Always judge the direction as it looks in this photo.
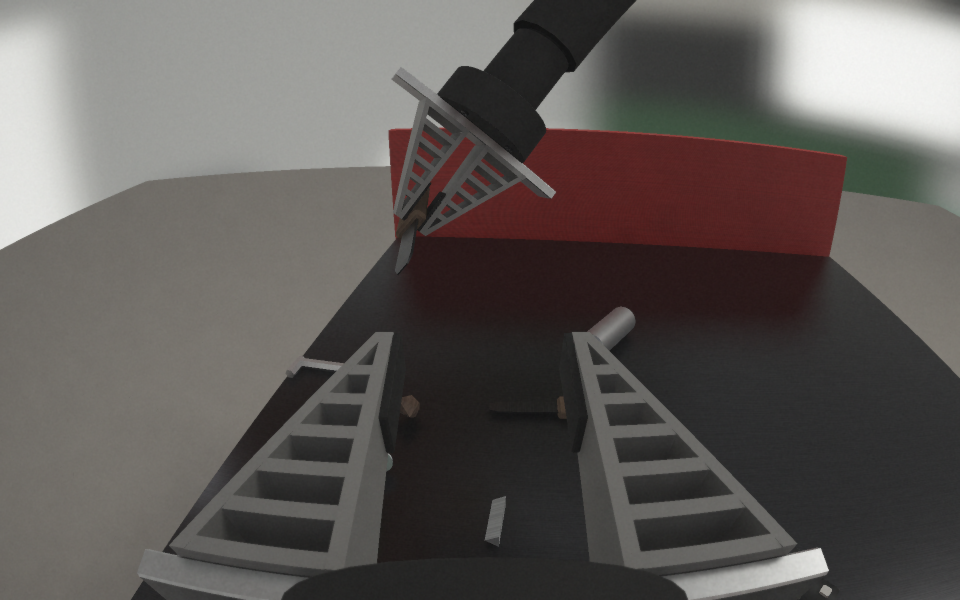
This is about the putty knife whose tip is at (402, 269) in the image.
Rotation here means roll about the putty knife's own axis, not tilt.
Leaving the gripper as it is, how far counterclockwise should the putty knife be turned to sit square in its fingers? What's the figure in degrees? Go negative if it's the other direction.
0

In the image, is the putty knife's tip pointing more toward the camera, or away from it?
toward
